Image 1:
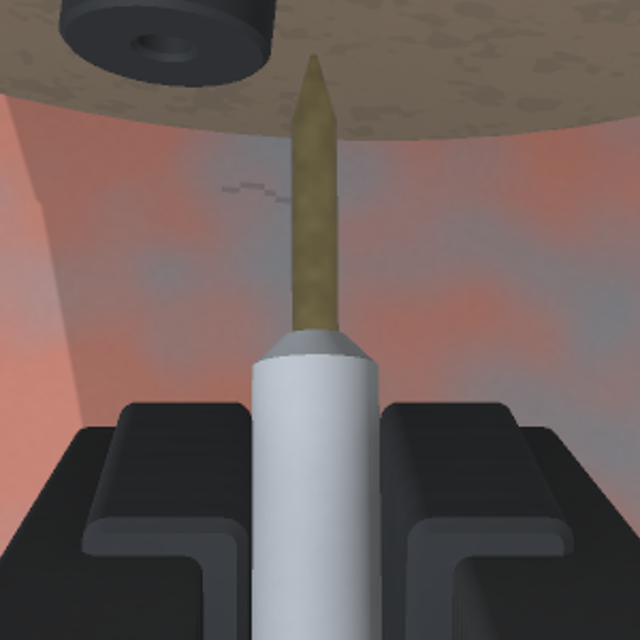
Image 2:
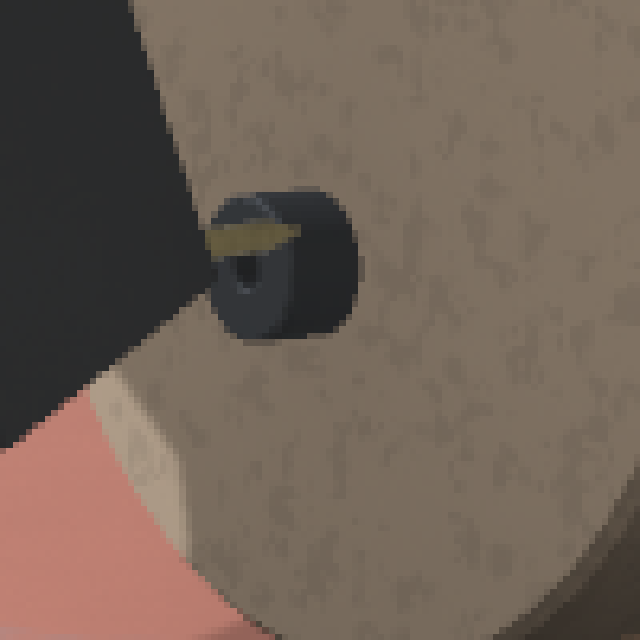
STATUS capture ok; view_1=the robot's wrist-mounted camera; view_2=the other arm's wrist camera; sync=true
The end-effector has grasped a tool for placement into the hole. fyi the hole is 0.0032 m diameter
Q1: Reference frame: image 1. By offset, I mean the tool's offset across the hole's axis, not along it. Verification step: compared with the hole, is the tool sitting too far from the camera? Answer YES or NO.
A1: NO
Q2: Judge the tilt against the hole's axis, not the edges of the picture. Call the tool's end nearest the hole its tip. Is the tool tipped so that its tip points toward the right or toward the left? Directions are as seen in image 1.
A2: Its tip points toward the left.
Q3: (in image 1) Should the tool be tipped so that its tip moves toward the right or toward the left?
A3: Its tip should move toward the right.
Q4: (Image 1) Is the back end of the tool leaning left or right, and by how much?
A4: Right, 6°
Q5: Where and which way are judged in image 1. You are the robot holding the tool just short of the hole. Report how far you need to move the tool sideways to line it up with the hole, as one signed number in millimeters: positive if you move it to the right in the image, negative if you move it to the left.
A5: -8.4 mm
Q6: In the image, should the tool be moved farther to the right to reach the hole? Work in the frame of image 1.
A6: No
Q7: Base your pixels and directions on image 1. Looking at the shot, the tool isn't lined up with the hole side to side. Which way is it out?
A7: Right
